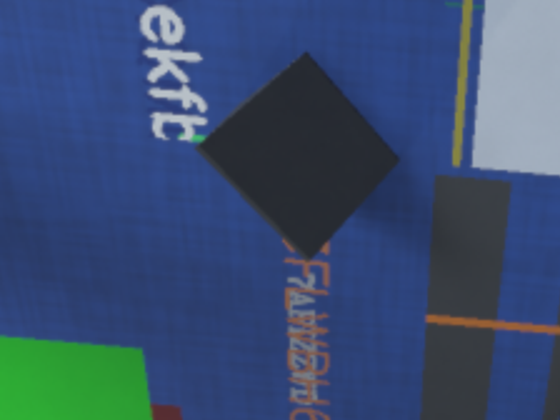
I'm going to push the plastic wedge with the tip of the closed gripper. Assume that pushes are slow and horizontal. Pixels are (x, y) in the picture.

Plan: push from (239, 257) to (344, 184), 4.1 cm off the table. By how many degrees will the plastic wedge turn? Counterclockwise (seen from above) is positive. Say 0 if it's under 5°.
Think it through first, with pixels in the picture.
In the picture, it goes mostly right.
The center of mass is at (301, 154). Projected to the push's height, it's at (283, 181).
The push's line passes below the center of mass.
Pushing right, below the center of mass, turns it counterclockwise.
Answer: 53
